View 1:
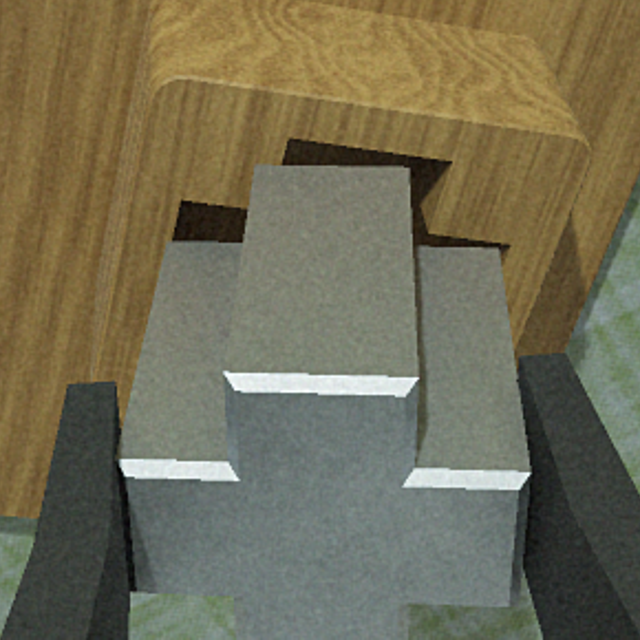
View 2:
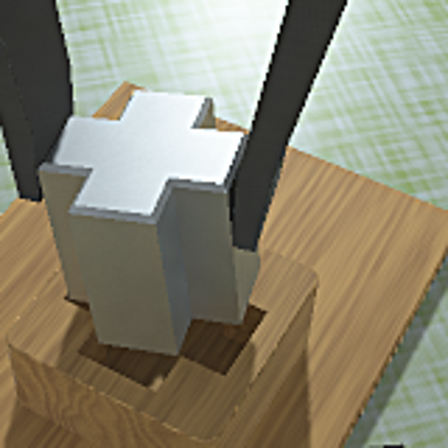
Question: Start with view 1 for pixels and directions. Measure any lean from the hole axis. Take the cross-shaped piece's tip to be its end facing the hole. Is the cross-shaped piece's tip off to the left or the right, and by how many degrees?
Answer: The right, 7°
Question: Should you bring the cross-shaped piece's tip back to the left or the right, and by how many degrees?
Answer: The left, 7°
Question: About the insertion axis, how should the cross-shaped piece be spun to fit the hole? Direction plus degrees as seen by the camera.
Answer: CW 13°
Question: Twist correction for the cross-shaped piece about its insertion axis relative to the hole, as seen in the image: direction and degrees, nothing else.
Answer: clockwise 13°
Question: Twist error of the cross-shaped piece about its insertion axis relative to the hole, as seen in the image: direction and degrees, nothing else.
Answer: counterclockwise 13°
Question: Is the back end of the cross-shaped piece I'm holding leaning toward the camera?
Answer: Yes.
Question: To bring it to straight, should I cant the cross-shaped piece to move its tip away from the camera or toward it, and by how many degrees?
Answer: Tip toward the camera, 5°
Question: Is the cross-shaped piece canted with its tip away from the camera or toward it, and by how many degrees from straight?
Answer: Tip away from the camera, 5°
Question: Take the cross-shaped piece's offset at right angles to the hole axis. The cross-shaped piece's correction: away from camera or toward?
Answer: Away from the camera.
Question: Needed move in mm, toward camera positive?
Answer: -1.8 mm
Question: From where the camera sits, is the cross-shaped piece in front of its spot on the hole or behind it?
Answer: in front
